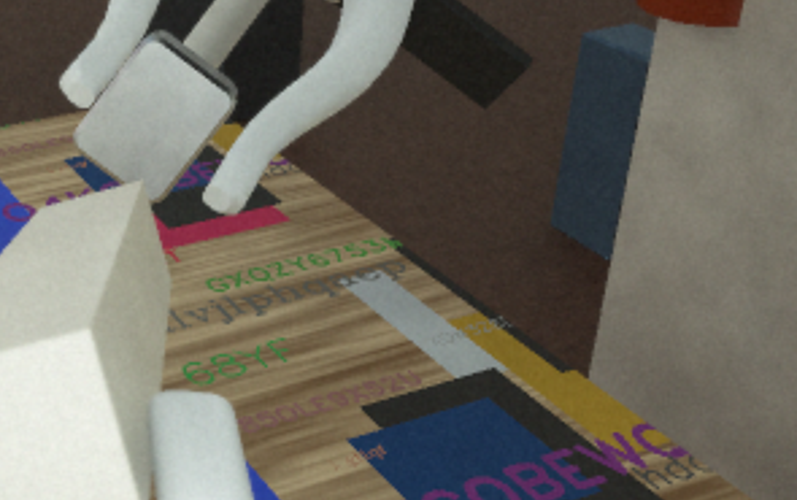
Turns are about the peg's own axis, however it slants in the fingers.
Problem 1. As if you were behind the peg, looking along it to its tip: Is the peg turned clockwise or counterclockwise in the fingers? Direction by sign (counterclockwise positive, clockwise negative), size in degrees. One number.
16

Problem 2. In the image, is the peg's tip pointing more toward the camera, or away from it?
away

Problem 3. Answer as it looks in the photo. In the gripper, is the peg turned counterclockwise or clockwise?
counterclockwise
